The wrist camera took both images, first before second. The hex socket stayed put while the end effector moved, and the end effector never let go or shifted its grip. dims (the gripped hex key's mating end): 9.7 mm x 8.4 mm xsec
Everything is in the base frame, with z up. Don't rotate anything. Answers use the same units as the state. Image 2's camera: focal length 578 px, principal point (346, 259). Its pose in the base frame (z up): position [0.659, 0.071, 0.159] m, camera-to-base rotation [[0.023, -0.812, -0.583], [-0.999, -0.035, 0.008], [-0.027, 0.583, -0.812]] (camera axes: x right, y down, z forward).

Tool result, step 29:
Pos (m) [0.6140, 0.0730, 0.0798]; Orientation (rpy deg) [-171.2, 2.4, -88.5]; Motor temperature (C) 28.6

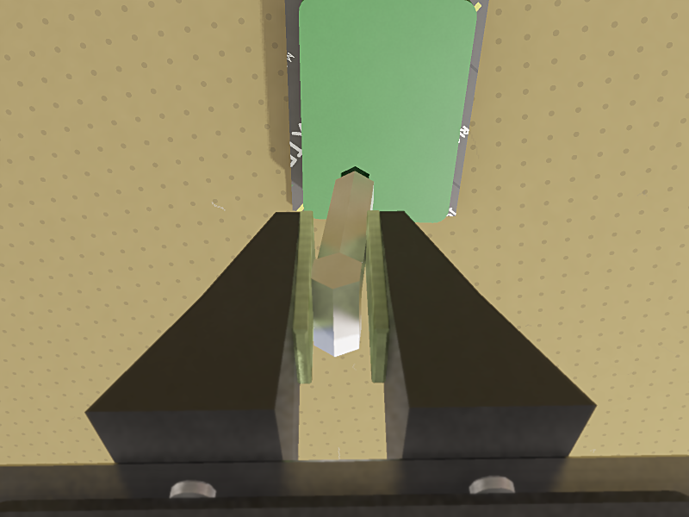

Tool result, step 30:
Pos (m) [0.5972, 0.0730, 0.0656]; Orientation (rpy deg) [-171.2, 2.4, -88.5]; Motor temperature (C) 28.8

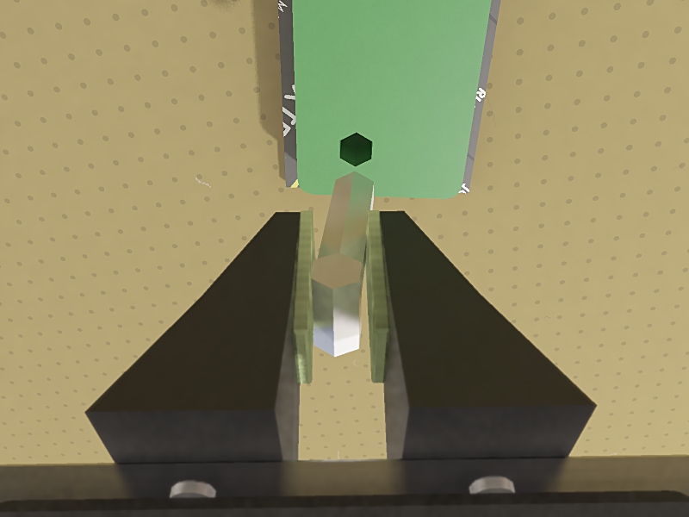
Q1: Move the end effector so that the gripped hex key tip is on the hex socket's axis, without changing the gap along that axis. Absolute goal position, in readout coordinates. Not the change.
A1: [0.5926, 0.0731, 0.0656]
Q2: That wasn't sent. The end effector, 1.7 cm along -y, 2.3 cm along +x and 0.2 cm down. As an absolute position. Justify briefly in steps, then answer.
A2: Now at [0.5972, 0.0730, 0.0656]
Move by [0.0230, -0.0170, -0.0020]
x: 0.5972 + 0.0230 = 0.6202
y: 0.0730 - 0.0170 = 0.0560
z: 0.0656 - 0.0020 = 0.0636
=> [0.6202, 0.0560, 0.0636]
